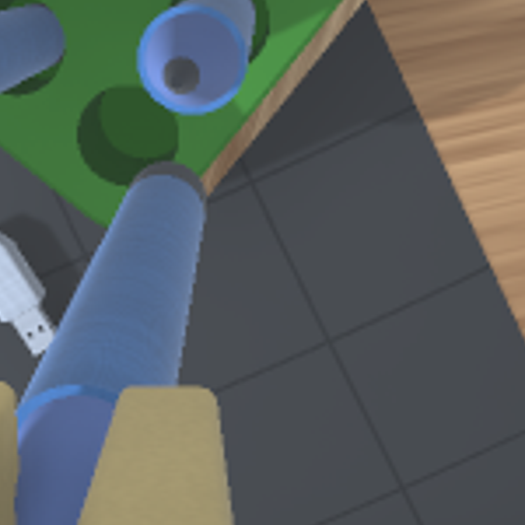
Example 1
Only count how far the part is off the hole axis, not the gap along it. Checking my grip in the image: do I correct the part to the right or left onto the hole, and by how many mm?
Left, 9.2 mm

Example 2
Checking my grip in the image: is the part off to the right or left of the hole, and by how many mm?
Right, 9.2 mm

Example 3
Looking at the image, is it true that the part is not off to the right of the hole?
No

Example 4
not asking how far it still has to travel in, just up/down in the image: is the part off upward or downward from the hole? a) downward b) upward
a

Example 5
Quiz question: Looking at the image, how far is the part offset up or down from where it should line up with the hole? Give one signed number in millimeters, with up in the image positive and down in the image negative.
-7.8 mm
